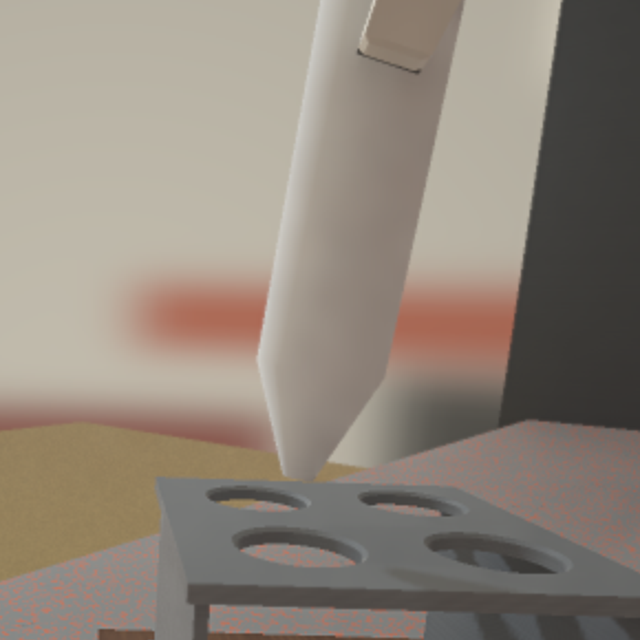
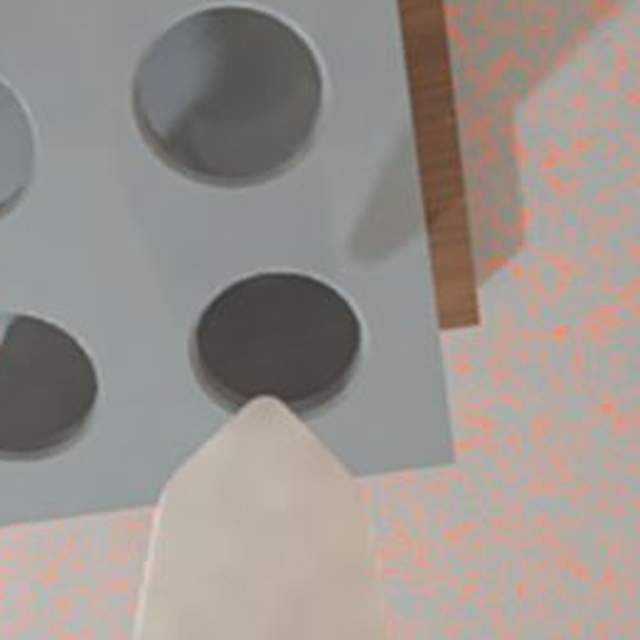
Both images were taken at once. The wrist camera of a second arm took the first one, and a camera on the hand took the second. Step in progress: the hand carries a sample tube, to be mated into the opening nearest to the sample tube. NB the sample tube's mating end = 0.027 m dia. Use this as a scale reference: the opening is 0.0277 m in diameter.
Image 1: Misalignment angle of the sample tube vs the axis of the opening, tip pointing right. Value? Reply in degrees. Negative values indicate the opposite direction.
-6
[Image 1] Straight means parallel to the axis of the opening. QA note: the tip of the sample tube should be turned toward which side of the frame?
Right
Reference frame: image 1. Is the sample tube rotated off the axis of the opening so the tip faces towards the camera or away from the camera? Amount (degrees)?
Towards, 3 deg
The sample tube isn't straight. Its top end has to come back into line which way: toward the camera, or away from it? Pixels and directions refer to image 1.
toward
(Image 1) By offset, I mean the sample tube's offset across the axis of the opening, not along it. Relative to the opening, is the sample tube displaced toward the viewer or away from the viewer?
Away from the viewer
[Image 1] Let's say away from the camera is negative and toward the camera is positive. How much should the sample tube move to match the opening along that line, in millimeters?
+2.3 mm
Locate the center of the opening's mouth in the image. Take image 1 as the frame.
(298, 545)
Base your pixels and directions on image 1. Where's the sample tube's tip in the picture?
(298, 477)
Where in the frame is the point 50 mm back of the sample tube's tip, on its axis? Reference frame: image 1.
(343, 246)
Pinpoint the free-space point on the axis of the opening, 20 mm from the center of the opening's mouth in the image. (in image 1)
(306, 457)
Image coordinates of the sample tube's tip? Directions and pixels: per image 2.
(265, 417)
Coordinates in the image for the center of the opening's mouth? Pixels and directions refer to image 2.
(279, 349)
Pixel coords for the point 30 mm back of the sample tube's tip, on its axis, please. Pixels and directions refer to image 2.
(262, 567)
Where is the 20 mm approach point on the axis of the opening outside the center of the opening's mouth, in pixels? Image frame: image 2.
(283, 434)
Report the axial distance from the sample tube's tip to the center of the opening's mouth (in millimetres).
15.0 mm
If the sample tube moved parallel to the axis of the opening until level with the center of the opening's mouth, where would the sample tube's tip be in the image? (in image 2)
(264, 354)
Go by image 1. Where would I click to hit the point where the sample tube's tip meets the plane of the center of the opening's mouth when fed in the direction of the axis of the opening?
(292, 541)
